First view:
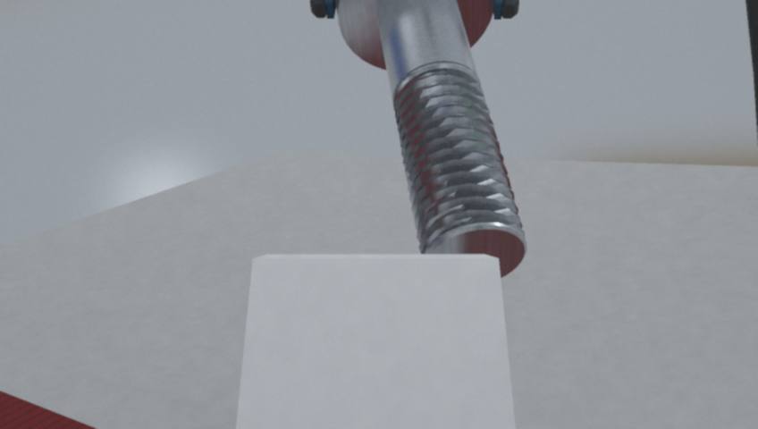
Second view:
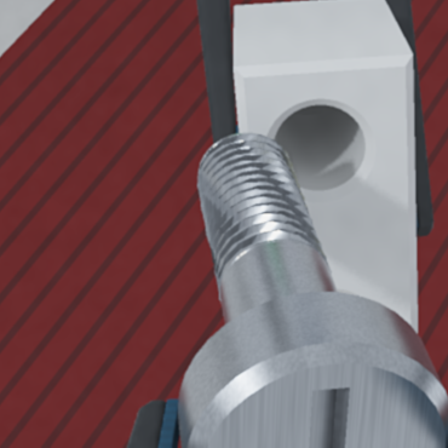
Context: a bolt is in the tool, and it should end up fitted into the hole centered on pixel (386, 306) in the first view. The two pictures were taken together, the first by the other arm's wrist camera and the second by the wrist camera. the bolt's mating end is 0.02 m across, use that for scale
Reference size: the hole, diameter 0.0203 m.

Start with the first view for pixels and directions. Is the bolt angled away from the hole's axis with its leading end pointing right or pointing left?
right

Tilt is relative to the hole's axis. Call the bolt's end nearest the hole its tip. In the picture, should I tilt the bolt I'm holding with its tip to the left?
Yes

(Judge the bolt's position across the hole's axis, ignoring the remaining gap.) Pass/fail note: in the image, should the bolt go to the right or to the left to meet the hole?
To the left

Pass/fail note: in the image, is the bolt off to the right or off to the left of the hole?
Off to the right

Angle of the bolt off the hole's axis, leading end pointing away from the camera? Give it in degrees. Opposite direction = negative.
-4.2

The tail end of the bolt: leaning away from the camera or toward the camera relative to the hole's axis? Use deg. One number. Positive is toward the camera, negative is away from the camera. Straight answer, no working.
-4.2
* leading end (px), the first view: (475, 259)
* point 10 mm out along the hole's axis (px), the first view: (386, 257)
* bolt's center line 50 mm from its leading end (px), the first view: (432, 76)
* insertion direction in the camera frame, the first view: [0.00, 0.84, -0.55]
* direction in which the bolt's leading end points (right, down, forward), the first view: [0.12, 0.78, -0.61]
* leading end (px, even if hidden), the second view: (244, 173)
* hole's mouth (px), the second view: (320, 151)
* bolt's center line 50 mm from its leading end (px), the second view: (282, 311)
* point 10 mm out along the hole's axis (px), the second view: (323, 170)
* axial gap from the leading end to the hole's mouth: 9.4 mm
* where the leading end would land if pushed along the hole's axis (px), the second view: (243, 156)
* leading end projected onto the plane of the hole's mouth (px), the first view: (479, 305)
